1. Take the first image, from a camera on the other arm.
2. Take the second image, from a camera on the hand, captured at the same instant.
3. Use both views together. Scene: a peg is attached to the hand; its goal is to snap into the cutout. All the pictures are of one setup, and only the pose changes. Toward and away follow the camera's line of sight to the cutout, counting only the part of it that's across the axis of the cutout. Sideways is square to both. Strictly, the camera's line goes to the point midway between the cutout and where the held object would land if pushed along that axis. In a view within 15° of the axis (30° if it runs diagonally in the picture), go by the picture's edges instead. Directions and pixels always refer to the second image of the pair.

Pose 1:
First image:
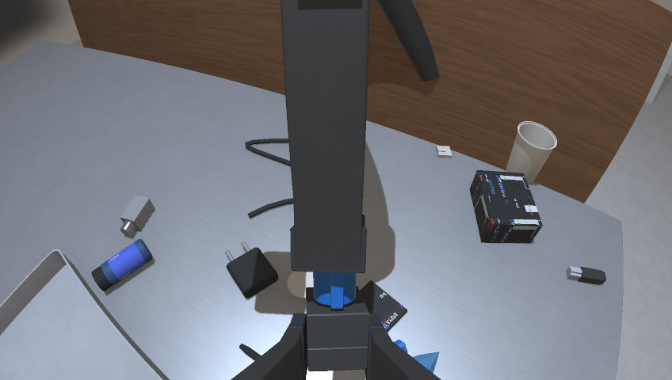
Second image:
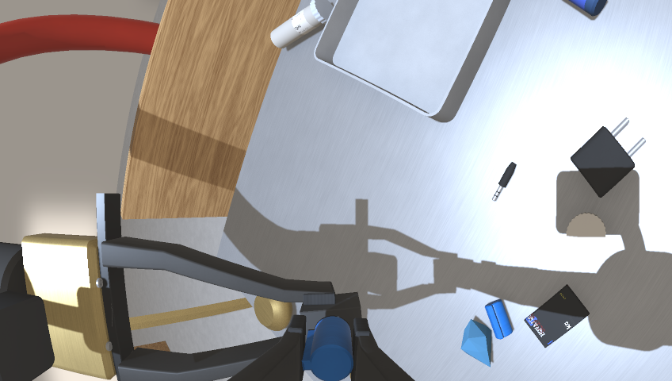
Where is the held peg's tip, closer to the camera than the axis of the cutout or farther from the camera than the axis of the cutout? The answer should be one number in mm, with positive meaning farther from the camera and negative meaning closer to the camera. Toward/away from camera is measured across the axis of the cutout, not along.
-0.2

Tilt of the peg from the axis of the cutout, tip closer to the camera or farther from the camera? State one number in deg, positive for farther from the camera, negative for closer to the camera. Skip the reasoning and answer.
0

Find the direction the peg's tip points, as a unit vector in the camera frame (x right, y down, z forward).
[0.01, 0.01, 1.00]

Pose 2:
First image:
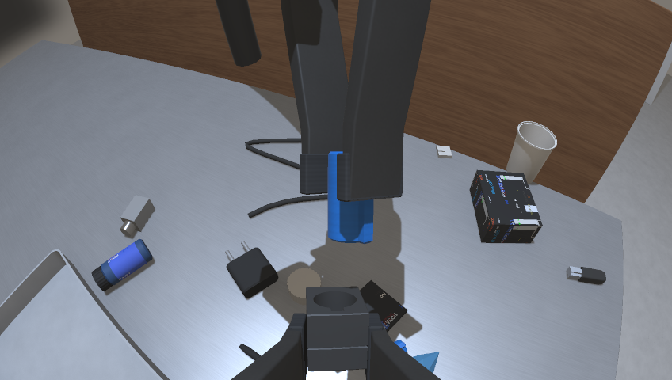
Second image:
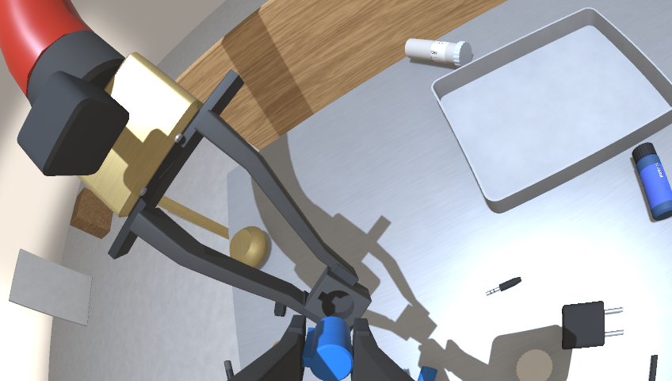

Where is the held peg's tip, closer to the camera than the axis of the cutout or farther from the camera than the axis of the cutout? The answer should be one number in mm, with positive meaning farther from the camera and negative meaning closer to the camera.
4.4

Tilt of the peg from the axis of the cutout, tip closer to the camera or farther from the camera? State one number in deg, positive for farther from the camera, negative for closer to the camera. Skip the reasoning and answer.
0

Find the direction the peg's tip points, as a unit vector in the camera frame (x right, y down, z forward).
[0.00, 0.01, 1.00]

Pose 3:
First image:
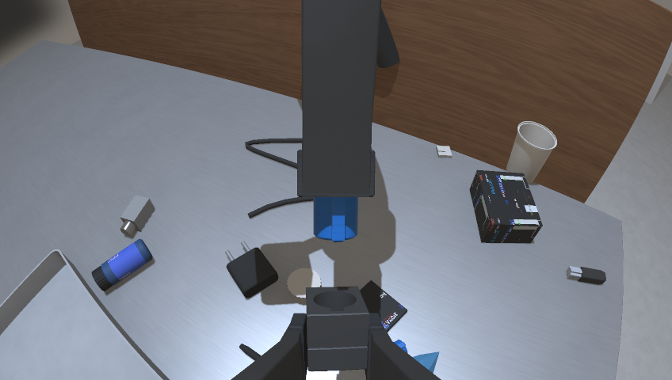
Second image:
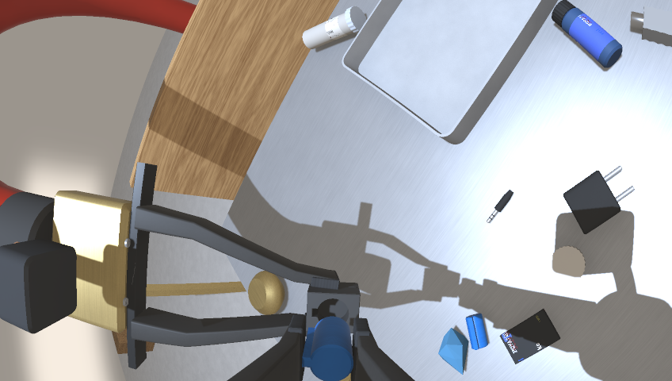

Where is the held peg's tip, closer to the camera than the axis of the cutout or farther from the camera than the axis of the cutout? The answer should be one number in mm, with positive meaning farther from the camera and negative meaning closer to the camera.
0.0

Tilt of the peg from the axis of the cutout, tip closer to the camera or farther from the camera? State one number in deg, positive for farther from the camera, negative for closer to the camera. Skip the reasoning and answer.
0

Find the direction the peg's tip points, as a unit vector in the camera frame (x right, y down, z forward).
[0.00, 0.01, 1.00]

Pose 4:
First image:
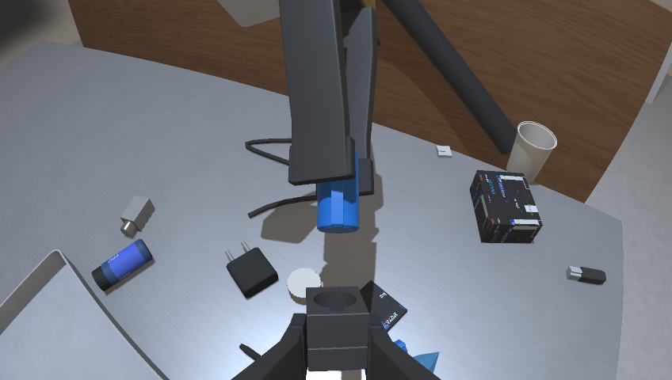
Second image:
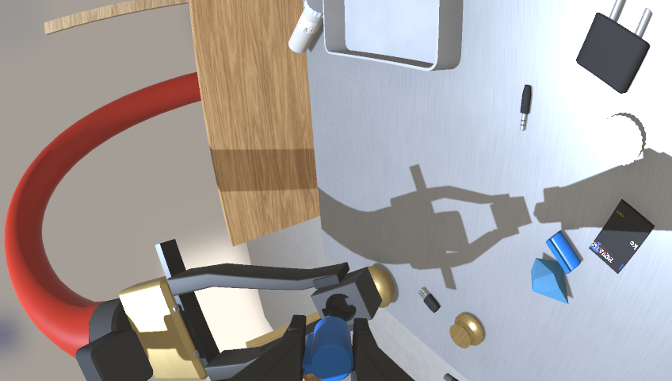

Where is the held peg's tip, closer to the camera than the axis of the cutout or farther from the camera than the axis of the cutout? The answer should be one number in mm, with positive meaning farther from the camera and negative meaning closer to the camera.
-3.0

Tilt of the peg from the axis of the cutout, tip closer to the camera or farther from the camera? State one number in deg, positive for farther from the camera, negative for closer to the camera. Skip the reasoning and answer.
17

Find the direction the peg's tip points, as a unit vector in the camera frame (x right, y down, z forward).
[0.00, 0.01, 1.00]
